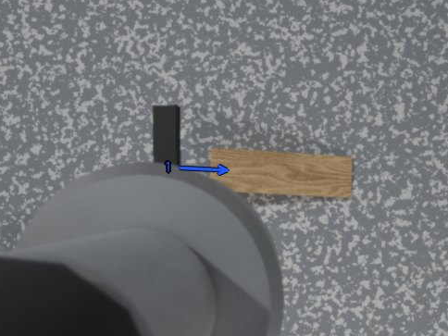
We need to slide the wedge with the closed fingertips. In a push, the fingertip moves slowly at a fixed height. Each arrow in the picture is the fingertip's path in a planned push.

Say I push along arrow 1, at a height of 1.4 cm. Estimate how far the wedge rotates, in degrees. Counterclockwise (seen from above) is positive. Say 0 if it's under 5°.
0
